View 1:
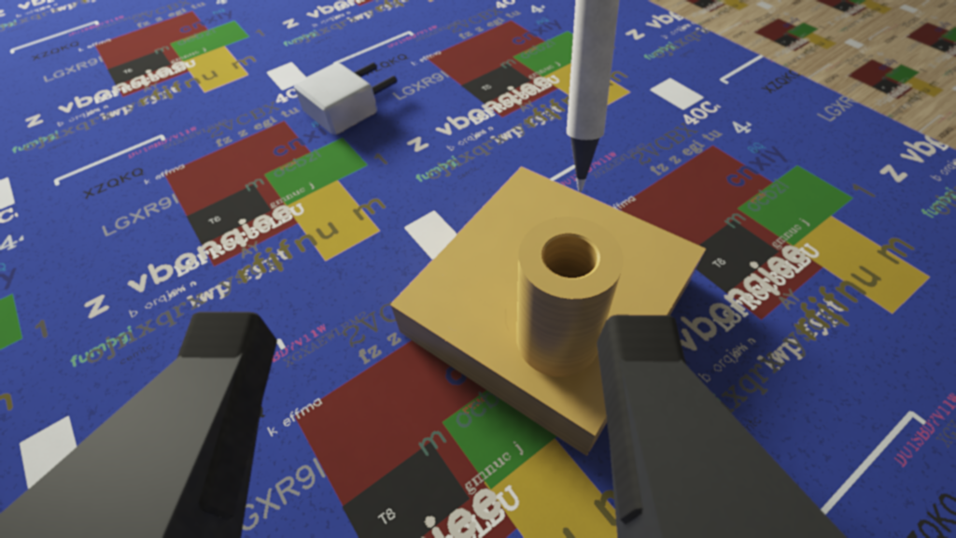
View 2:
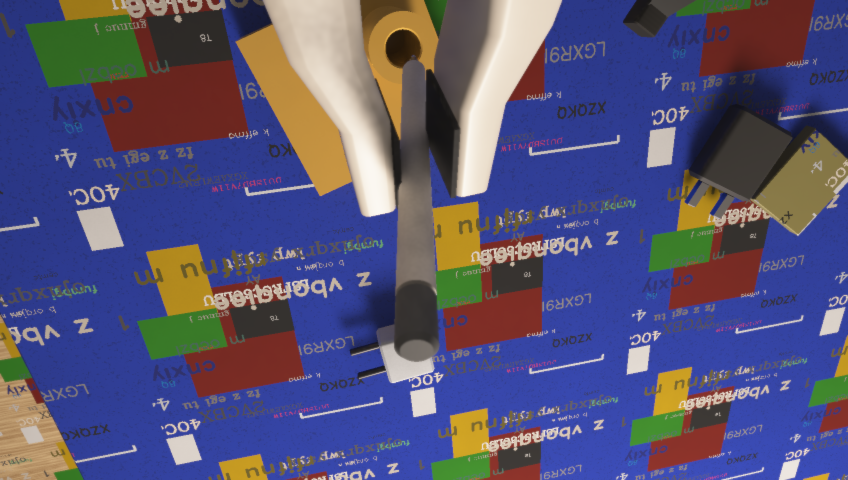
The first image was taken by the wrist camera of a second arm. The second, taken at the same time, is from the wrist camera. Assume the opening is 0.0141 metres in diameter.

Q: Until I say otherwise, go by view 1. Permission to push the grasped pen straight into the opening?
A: Not yet. Tilt the grasped pen's back end 3° right and 16° closer to the camera, pivoting on its leading end. Then push it straight in.
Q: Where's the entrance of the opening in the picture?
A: x=570, y=255
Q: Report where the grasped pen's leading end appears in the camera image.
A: x=580, y=191
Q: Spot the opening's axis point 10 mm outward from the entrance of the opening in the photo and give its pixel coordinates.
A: x=574, y=230
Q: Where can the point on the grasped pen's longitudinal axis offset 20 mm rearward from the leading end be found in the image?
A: x=588, y=103
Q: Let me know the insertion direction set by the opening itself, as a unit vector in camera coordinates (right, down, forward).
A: [0.05, 0.59, 0.80]
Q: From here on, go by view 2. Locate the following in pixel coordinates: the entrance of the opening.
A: x=403, y=48
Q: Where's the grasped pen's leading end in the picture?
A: x=413, y=55
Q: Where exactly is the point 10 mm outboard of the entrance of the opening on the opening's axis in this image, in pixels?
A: x=407, y=51
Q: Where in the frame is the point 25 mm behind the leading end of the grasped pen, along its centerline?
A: x=413, y=84
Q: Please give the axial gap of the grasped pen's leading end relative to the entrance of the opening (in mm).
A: 24
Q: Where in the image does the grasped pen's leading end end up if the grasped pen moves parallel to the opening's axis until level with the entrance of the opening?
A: x=403, y=48
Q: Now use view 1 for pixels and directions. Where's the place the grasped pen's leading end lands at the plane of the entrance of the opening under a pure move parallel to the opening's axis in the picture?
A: x=570, y=255
